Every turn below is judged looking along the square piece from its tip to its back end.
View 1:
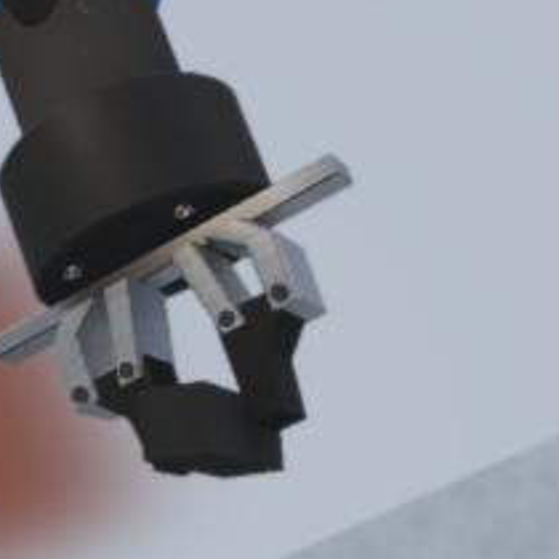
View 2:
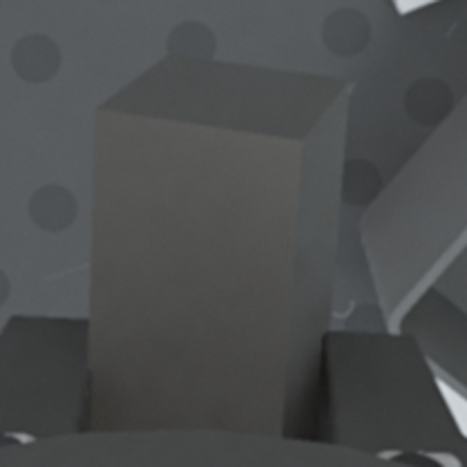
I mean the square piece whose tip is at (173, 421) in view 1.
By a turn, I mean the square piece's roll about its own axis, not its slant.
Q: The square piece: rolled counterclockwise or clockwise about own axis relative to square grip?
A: Clockwise
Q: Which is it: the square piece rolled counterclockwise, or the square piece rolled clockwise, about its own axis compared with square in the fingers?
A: Clockwise
